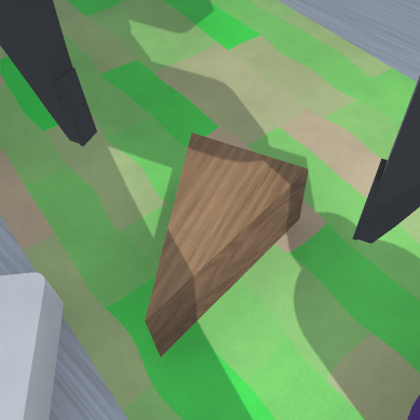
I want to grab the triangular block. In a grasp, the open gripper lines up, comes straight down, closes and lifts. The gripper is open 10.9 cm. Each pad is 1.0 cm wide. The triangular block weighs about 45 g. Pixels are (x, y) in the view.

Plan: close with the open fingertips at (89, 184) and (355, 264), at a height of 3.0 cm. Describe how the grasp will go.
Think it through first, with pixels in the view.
Way in: clear.
The fingers overlap it by 0.4 cm from their tips.
Width at the pads: 3.1 cm
Once gripped, the pads press on it about 20° from head-on.
Weight: about 45 g
Center of mass: (221, 223), 0.9 cm horizontally from the middle of where it's gripped
The pads can hold that.
Answer: It's held firmly, and lifts cleanly.
